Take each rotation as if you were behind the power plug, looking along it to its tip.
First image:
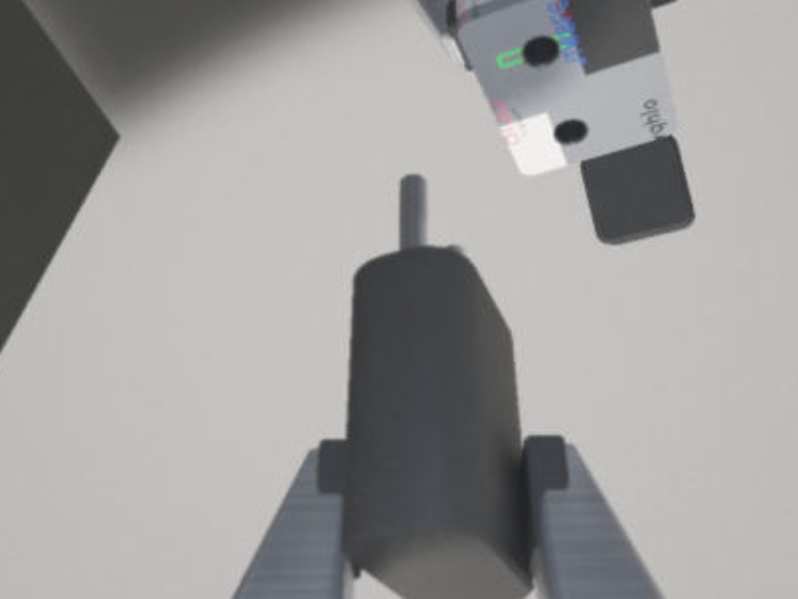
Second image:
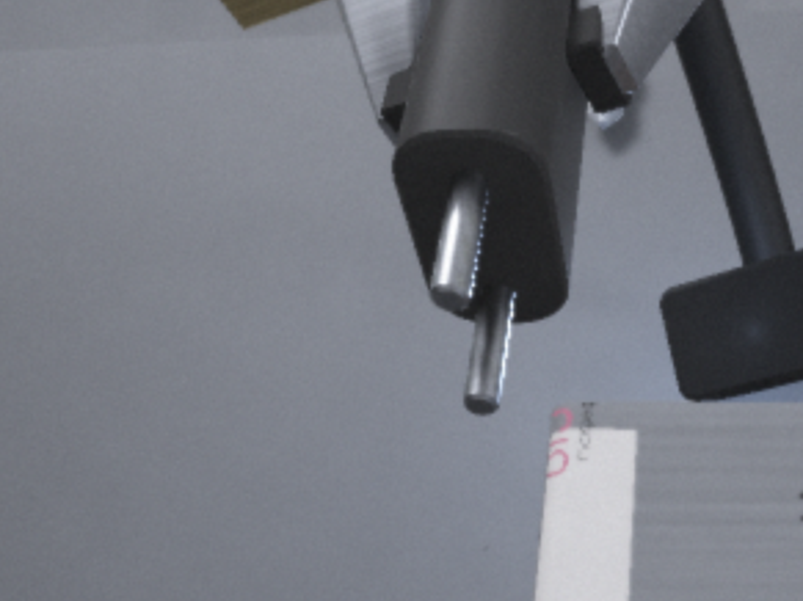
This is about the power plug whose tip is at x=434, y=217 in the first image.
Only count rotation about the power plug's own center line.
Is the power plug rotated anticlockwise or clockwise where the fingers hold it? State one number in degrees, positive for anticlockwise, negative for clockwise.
+19
